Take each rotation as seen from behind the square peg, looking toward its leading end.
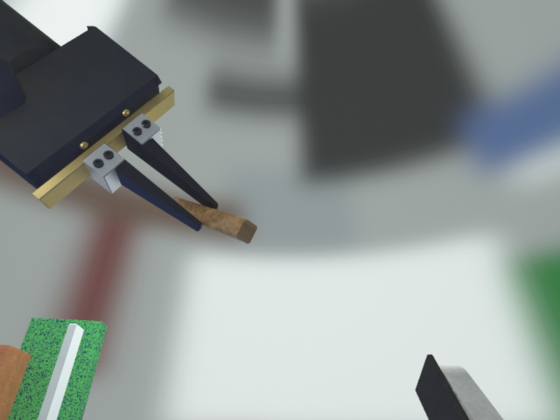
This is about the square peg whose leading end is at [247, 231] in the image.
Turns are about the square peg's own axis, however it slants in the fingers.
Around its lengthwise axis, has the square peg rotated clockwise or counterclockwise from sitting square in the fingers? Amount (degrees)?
clockwise, 18 deg
